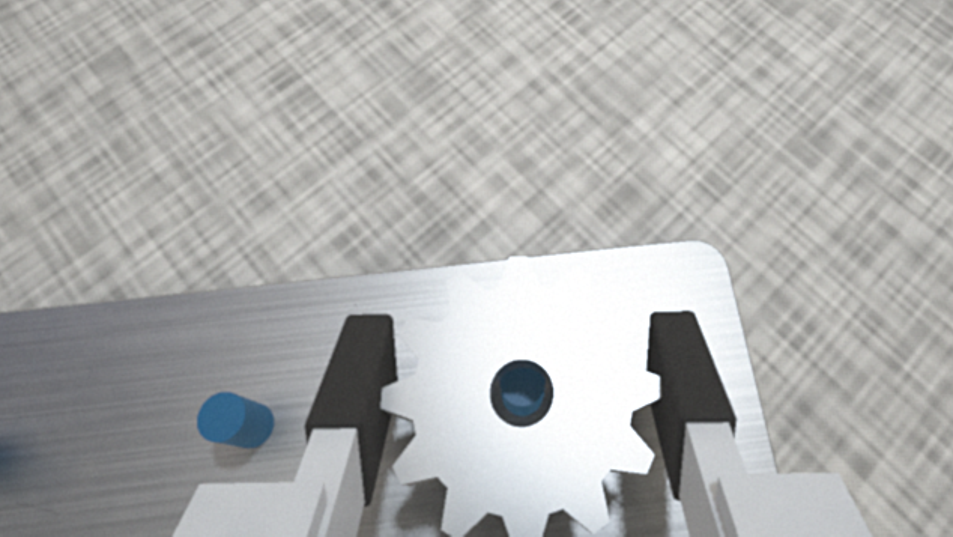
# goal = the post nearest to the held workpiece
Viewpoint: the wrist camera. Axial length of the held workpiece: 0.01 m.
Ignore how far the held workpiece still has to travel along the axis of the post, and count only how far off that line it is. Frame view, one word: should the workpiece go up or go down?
up
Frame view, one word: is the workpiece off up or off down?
down
